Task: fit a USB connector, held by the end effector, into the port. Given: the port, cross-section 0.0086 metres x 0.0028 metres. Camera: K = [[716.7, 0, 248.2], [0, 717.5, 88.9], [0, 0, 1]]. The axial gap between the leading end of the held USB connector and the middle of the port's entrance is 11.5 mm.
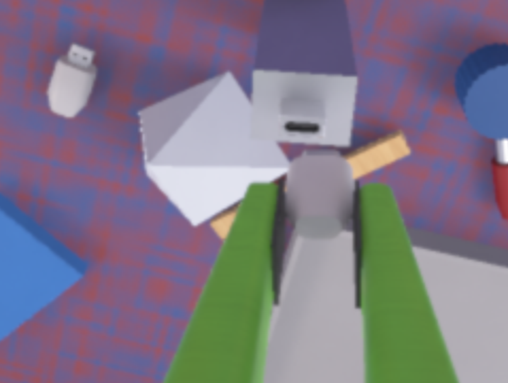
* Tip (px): (320, 154)
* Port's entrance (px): (302, 127)
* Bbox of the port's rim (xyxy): [284, 121, 320, 133]
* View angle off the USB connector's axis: 30 degrees
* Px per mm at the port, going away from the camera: 3.7
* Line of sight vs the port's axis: 29 degrees
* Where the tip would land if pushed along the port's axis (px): (319, 129)
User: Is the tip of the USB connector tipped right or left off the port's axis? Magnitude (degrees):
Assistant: 2 degrees right
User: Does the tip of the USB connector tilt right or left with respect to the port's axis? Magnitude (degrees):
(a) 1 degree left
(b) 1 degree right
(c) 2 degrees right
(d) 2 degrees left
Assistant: c
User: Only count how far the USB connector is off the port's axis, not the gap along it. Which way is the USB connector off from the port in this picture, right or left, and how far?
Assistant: Right, 4.2 mm
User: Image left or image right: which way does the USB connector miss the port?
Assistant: Image right
